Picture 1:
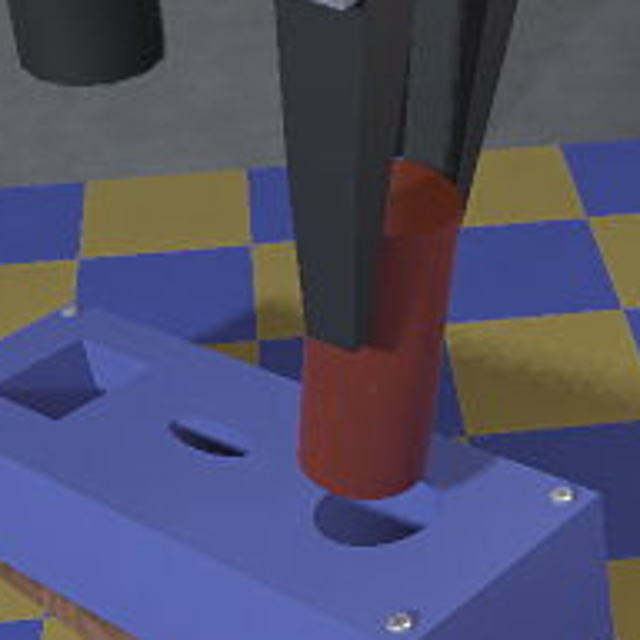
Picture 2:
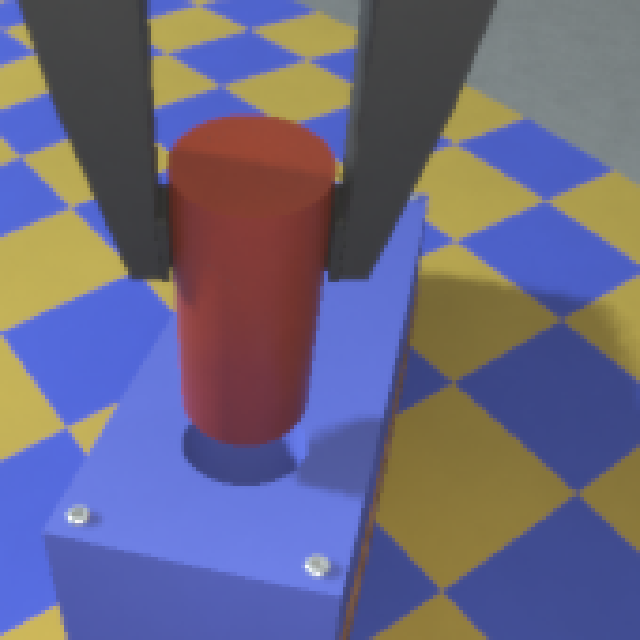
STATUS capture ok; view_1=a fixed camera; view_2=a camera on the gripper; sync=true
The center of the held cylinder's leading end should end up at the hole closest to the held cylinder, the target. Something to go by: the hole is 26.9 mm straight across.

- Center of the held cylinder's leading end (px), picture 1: (362, 457)
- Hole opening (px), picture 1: (378, 507)
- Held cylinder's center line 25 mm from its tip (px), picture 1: (372, 356)
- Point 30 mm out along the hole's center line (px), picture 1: (353, 381)
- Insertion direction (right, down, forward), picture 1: [0.13, 0.81, 0.57]
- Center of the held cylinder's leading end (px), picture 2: (245, 393)
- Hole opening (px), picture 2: (244, 442)
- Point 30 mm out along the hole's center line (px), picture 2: (246, 324)
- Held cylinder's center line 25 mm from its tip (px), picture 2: (247, 311)
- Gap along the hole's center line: 12.2 mm
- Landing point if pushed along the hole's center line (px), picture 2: (244, 438)
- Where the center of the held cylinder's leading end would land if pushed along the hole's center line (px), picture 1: (372, 506)
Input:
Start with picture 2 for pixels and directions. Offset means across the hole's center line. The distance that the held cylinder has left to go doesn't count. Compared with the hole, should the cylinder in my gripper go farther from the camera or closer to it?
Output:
It should go closer to the camera.
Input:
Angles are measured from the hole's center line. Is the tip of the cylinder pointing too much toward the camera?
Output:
No
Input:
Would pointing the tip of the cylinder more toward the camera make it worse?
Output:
No
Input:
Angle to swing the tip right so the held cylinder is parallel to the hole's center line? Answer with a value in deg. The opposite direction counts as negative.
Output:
1
